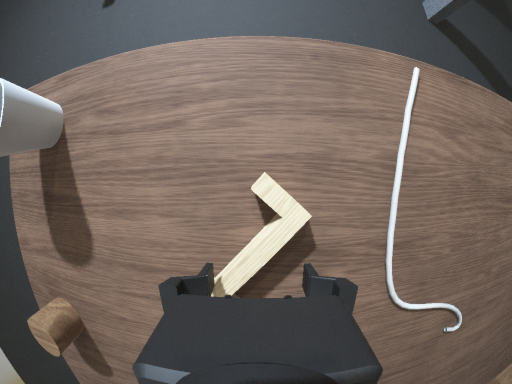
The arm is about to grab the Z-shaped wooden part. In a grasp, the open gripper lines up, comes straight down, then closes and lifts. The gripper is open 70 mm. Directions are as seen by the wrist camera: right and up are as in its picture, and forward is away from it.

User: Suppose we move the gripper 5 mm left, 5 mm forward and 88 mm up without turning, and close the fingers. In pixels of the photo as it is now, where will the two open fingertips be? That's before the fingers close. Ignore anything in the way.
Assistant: [207, 162] and [297, 162]

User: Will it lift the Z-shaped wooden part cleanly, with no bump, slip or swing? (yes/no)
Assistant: no

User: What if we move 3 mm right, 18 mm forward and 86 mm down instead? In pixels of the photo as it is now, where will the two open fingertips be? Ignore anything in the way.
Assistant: [225, 345] and [296, 345]
